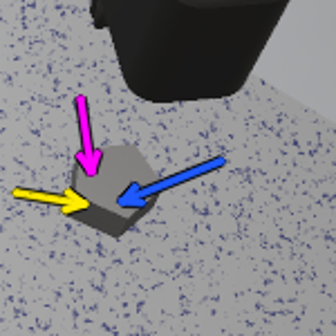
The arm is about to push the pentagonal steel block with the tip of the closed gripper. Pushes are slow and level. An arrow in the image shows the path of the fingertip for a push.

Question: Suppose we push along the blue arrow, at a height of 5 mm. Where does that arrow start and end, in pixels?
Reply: From (221, 161) to (122, 201)

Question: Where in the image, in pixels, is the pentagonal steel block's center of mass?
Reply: (111, 189)

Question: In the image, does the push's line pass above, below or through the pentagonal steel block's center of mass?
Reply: Below it

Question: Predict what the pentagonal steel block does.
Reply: It slides, and turns clockwise by about 20° (seen from above).
